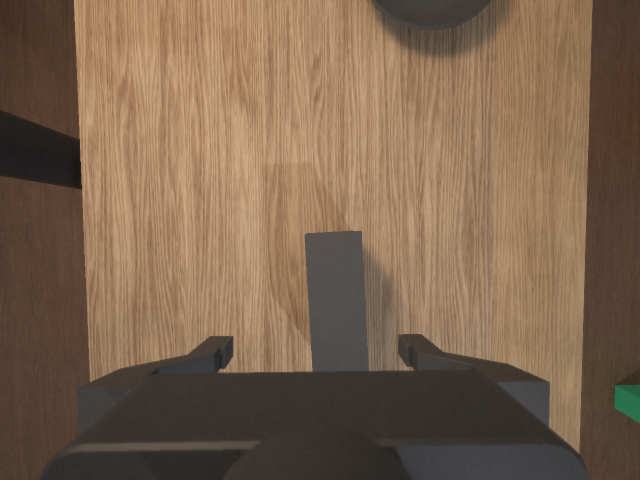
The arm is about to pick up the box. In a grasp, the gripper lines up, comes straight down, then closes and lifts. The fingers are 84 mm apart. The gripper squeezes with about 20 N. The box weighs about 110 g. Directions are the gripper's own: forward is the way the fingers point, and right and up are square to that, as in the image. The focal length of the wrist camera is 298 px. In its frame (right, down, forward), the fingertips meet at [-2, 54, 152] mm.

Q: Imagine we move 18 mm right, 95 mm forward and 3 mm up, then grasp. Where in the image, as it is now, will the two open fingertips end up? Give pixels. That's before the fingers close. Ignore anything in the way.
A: [286, 297] and [388, 296]

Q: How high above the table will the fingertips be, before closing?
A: 73 mm

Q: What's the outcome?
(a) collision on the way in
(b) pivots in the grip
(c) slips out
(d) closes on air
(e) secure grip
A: d
